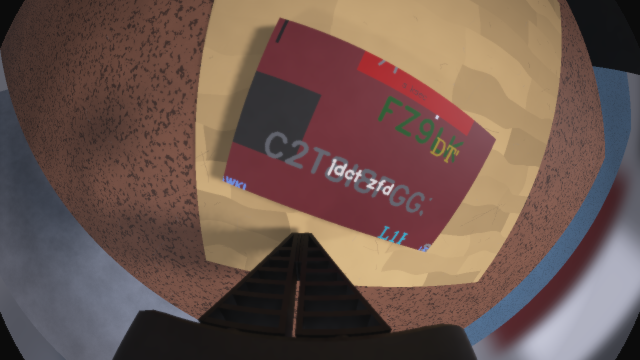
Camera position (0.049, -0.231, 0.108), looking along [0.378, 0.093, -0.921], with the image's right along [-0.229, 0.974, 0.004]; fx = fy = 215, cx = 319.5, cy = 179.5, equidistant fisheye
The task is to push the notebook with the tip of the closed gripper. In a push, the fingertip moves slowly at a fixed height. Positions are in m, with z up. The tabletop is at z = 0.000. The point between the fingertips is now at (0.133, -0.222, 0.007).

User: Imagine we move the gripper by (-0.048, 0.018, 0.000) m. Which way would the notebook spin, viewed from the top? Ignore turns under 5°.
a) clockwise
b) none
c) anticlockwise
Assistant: b

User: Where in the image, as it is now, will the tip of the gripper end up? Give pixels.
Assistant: (355, 177)

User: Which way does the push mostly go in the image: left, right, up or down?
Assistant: up

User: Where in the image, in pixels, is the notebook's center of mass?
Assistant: (372, 152)

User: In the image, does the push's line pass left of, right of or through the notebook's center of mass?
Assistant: Through it
